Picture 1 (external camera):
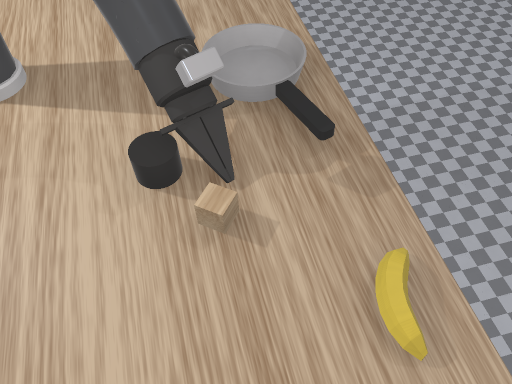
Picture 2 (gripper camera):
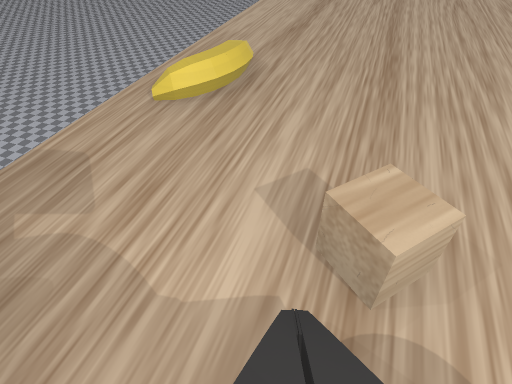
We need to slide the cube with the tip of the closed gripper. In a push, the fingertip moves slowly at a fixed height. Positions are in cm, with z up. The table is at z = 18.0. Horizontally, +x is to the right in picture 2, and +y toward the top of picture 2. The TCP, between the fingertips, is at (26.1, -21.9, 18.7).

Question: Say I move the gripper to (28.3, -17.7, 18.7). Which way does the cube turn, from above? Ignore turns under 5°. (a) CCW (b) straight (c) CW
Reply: c
